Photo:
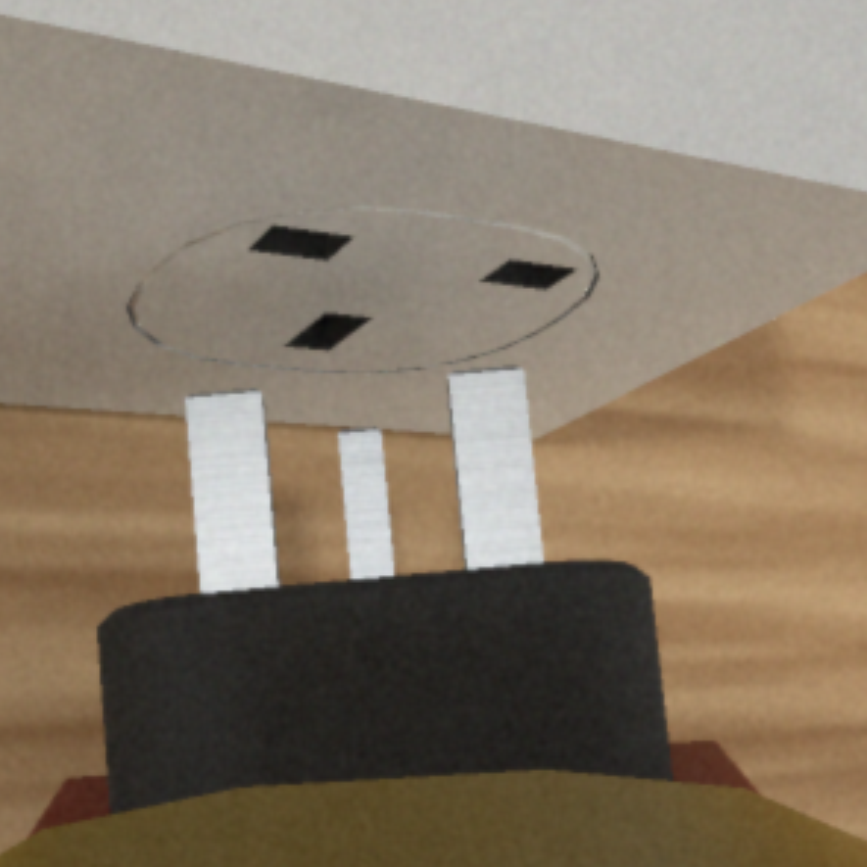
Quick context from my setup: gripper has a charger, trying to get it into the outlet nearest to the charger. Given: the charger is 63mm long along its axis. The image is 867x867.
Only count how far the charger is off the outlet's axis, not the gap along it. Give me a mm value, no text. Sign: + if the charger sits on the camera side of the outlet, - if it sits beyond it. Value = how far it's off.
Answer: -5.2
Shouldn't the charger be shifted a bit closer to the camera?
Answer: Yes
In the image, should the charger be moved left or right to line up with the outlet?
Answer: Right
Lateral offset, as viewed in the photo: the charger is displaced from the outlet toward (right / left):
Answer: Left
